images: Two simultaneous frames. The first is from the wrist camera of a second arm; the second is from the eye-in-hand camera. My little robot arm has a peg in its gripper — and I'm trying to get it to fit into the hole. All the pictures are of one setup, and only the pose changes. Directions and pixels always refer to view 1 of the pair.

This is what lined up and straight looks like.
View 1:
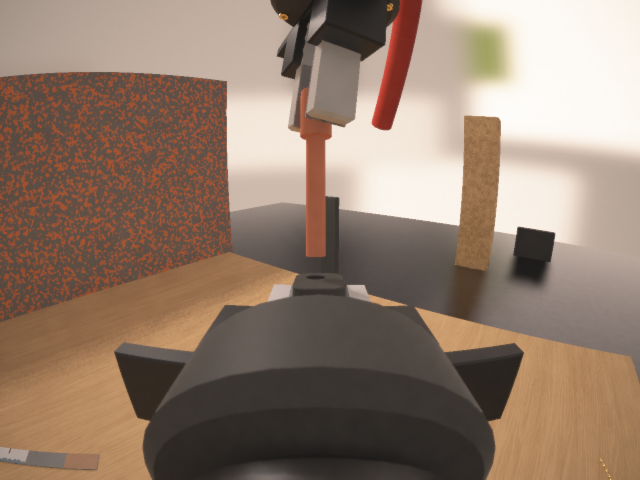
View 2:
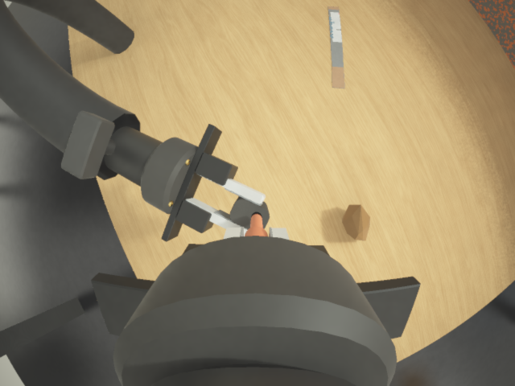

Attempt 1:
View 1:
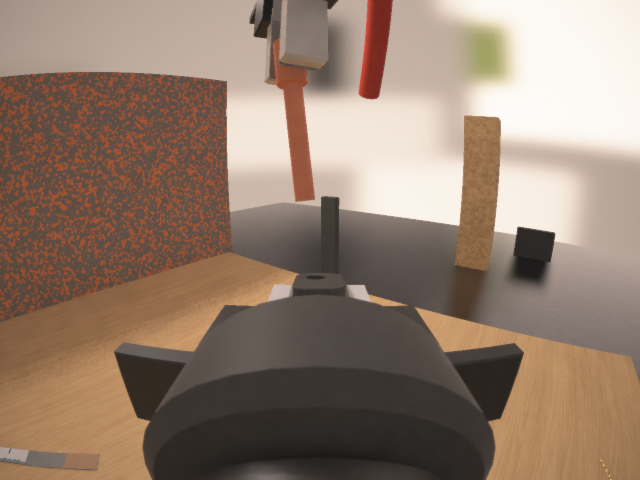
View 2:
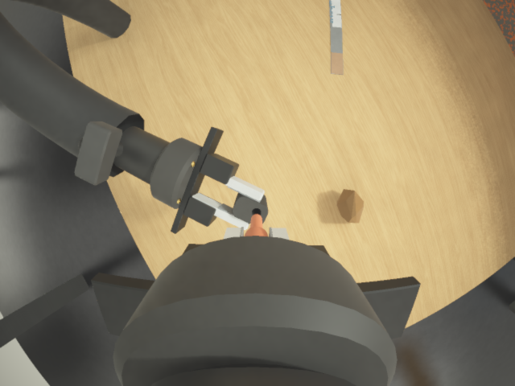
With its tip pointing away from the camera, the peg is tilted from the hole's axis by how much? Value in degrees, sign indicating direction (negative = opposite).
3.1
